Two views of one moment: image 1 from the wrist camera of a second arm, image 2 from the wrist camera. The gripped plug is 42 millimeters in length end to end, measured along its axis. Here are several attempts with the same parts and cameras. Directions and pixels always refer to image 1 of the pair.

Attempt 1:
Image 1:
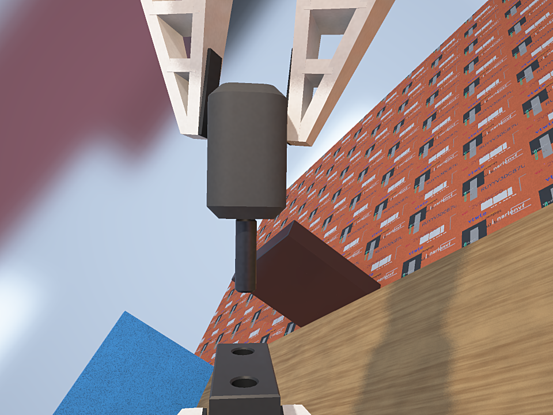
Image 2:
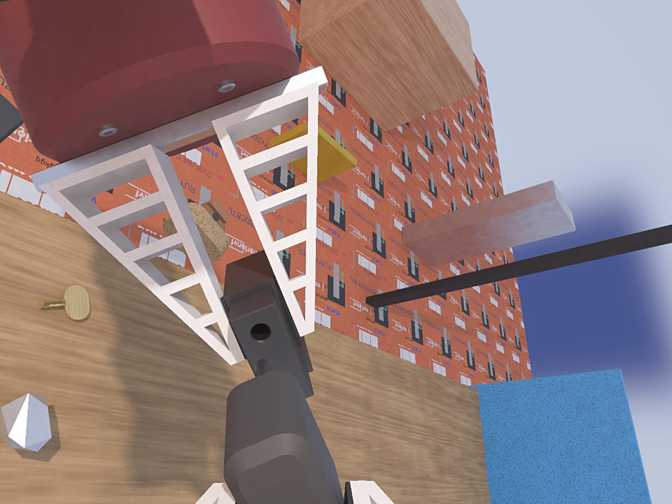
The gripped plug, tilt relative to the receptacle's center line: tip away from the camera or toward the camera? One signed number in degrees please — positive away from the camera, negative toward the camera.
0
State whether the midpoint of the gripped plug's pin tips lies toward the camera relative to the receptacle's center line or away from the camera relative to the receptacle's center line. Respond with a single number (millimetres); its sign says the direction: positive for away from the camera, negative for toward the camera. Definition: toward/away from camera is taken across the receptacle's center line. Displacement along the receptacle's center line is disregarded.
0
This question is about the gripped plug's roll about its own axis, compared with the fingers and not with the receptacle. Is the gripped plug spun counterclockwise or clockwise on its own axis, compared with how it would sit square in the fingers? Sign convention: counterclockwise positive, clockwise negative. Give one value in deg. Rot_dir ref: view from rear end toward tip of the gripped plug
23

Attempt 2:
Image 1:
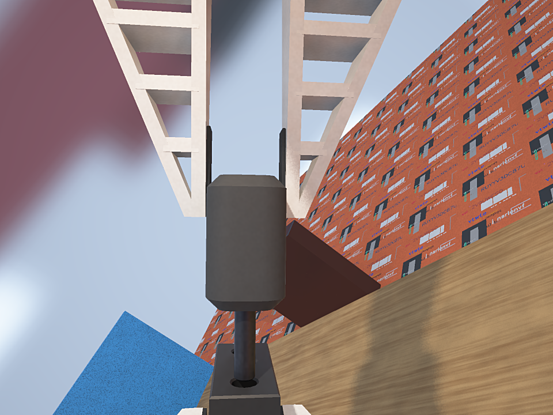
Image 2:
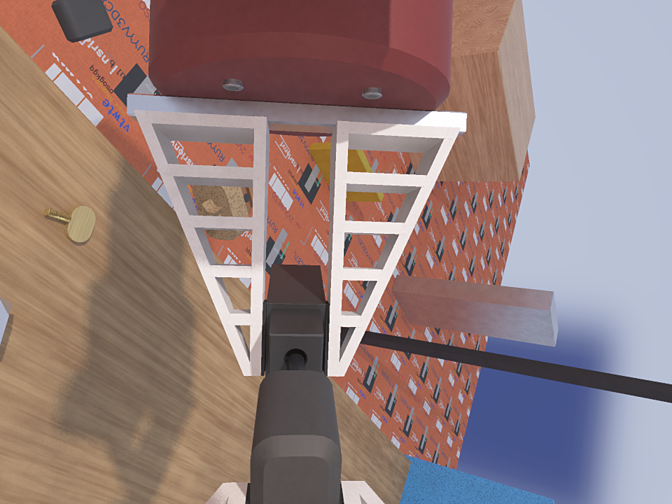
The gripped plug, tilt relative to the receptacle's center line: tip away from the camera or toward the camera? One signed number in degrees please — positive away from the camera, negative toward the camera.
0
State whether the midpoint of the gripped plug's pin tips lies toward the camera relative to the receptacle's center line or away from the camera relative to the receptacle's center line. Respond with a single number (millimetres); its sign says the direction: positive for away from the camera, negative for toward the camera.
0
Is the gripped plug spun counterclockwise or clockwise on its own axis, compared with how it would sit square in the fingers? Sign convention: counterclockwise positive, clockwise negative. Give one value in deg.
0

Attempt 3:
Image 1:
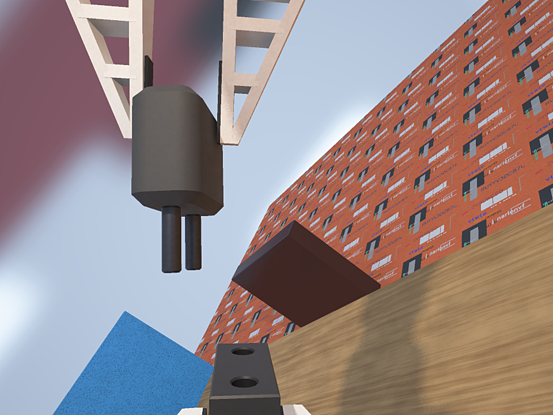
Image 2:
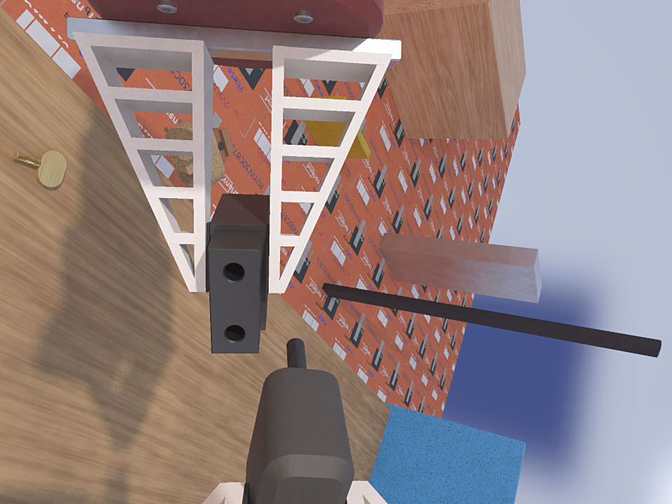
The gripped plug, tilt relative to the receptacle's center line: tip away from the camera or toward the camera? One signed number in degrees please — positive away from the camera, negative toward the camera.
-6
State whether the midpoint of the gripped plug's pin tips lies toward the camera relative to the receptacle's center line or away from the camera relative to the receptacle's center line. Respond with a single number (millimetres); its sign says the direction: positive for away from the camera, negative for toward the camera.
10
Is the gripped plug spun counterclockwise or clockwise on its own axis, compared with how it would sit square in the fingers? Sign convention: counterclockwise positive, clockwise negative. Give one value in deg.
-9

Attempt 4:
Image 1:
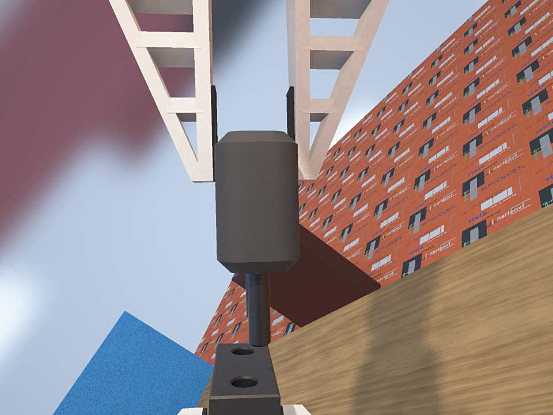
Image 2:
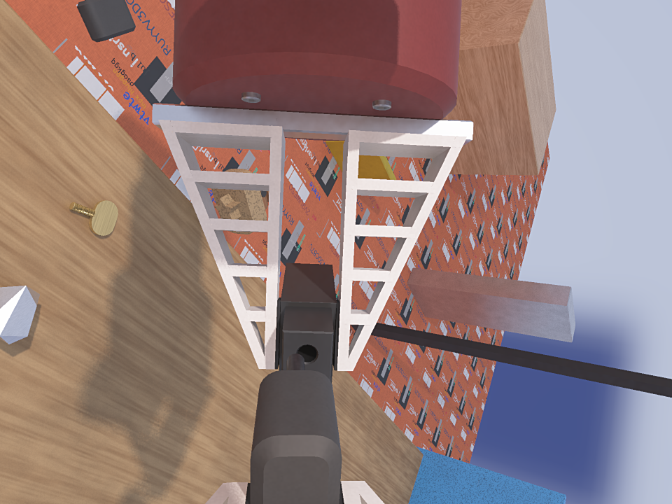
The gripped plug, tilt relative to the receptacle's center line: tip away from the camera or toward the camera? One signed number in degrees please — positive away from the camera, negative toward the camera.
1
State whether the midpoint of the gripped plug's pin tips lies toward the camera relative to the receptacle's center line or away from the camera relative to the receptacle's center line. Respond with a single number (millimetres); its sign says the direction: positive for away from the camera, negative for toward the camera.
-3
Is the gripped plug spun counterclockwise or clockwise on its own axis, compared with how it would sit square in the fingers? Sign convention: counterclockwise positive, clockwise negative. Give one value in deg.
0

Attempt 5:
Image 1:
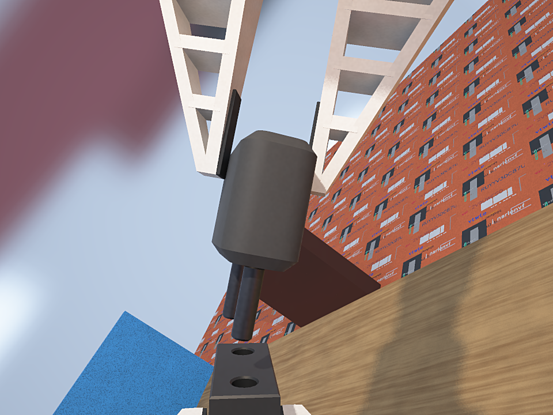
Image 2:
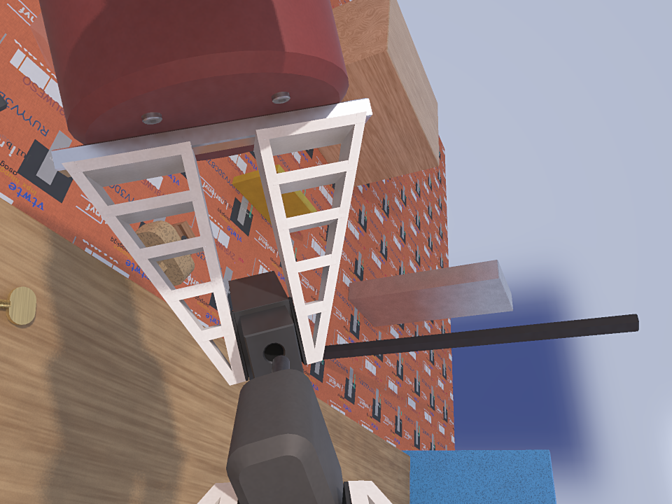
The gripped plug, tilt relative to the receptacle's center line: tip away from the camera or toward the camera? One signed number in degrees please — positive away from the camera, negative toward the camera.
-3
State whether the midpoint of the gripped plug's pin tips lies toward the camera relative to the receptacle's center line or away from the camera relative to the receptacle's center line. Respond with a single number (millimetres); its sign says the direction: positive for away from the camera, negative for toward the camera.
-2
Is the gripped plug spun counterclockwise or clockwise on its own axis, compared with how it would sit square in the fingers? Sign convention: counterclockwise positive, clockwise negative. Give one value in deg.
19

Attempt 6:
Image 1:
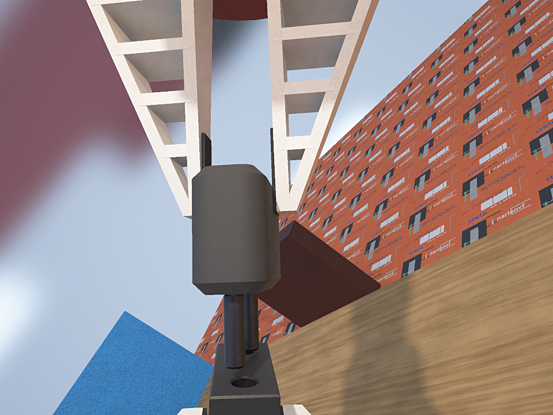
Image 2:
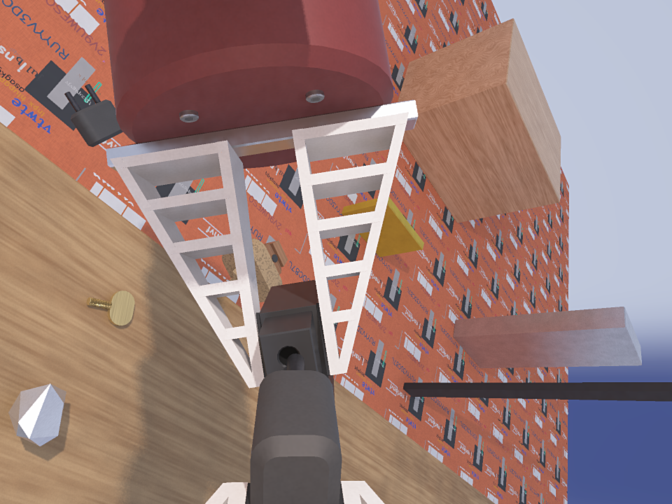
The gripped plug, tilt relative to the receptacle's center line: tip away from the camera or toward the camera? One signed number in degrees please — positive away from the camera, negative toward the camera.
-8
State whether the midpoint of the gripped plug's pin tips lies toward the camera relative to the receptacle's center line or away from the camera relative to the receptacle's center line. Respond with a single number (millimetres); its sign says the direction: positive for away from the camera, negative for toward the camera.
0
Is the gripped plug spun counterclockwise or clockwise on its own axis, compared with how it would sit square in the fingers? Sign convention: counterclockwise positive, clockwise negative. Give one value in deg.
0
